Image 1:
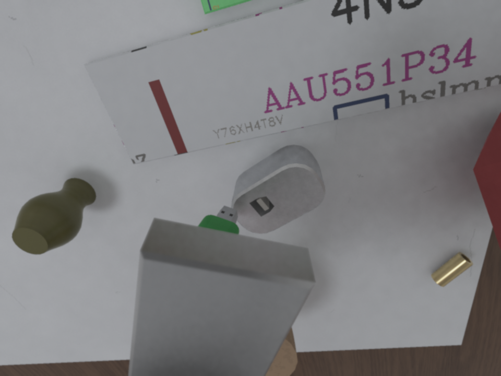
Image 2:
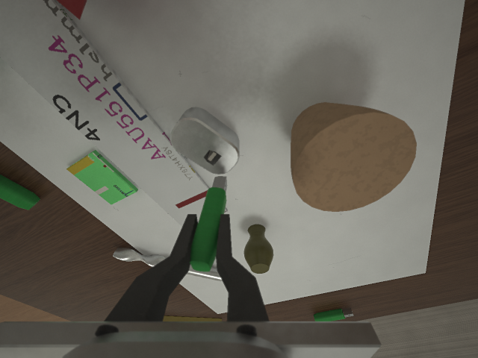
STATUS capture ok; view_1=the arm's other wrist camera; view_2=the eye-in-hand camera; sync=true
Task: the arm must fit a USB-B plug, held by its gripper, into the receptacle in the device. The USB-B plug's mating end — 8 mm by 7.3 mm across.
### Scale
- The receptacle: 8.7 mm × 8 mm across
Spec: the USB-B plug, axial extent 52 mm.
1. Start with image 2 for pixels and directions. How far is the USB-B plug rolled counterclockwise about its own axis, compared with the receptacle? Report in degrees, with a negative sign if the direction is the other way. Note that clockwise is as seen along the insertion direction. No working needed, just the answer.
39
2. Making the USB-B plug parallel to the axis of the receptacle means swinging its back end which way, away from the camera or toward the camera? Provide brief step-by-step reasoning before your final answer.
Tip at (221, 180)
50 mm back along its center line: (201, 261)
If it were straight, that would be at (212, 251)
The difference has a component of 12.9 px away from the camera
At about 1.36 px/mm, that's 12.9 / 1.36 = 9.5 mm
Its back end leans asin(9.5 / 50) = 11° that way, so its tip points toward the camera
Final answer: Toward
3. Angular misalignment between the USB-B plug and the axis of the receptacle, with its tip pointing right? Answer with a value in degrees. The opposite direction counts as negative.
4
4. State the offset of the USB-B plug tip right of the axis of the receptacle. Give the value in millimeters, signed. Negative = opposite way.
7.7
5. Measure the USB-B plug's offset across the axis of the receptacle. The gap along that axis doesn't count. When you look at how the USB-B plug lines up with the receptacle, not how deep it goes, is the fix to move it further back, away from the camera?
No
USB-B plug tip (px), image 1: (228, 214)
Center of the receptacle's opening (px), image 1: (262, 205)
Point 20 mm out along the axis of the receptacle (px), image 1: (261, 236)
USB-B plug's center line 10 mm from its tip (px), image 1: (221, 226)
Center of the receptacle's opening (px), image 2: (212, 157)
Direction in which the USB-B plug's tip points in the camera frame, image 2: [0.11, -0.71, 0.69]
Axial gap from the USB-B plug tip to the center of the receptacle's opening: 5.2 mm
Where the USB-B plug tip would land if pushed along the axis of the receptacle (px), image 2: (221, 175)
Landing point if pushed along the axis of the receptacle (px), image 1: (230, 207)
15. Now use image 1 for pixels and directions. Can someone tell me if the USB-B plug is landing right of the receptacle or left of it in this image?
It's landing left of it.
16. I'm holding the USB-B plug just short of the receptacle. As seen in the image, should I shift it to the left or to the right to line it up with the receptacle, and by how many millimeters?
To the right, 13.8 mm
